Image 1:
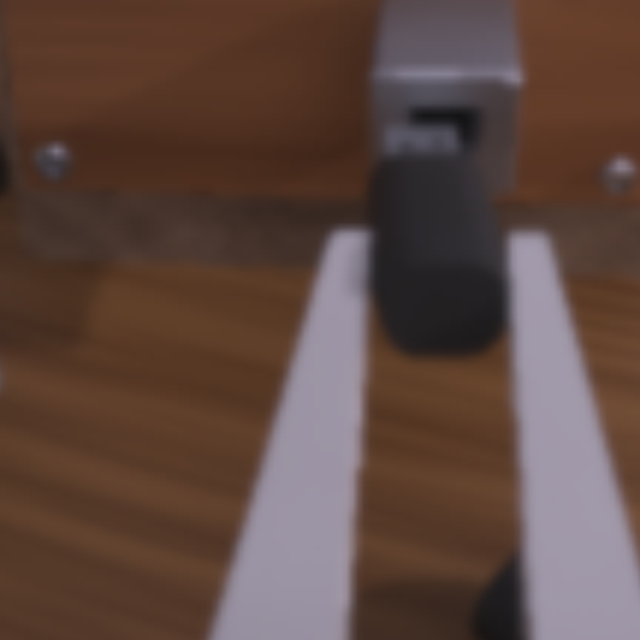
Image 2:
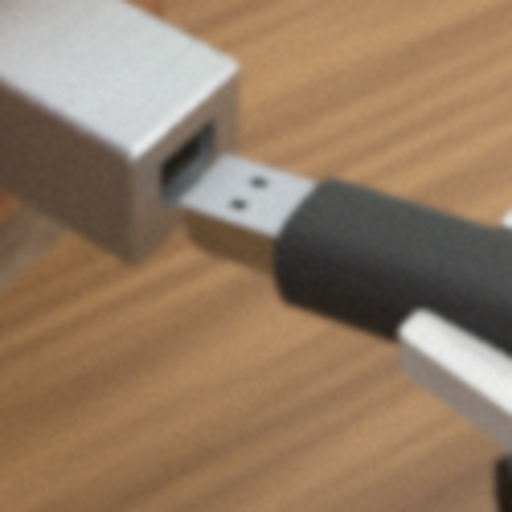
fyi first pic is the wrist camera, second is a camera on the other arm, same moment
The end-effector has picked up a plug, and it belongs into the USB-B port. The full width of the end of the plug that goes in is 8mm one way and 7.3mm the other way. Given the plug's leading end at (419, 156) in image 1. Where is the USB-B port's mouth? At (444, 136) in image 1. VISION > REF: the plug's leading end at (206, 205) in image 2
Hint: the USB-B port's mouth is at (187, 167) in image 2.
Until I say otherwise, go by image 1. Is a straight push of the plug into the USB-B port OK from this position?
No. Swing the plug's rear end 4° to the left and 11° further from the camera, pivoting on its tip. Move the plug 2.9 mm to the right. Then push it straight in.
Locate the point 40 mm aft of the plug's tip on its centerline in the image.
(445, 310)
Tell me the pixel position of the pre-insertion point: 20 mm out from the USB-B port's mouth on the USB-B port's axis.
(444, 231)
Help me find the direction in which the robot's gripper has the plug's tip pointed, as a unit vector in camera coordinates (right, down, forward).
[-0.08, -0.34, 0.94]
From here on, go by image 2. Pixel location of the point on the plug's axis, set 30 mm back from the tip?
(471, 294)
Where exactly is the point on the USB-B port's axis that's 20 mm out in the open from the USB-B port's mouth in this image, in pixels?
(349, 260)
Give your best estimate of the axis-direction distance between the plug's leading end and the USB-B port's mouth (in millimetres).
4.6 mm
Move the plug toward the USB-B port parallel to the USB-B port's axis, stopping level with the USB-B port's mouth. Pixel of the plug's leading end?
(169, 184)
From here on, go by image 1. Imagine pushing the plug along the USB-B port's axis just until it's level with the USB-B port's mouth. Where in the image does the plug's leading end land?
(420, 135)
